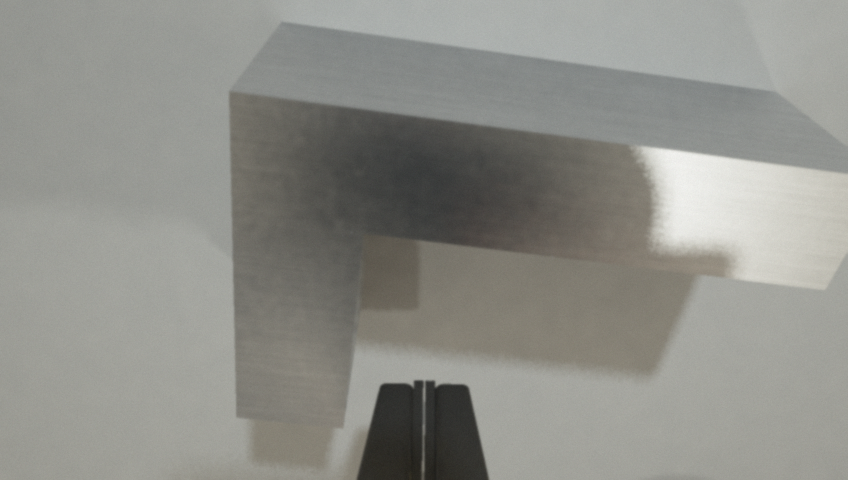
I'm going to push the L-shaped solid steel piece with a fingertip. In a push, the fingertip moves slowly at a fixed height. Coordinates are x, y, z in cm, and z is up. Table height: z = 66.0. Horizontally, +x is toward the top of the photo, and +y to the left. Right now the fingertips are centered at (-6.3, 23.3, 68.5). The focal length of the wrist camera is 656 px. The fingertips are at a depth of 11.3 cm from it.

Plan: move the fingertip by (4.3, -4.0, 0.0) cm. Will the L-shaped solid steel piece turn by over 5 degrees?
Yes.

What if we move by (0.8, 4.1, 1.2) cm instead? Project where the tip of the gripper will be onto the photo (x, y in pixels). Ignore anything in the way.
(153, 434)

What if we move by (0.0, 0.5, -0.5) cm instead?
(396, 389)
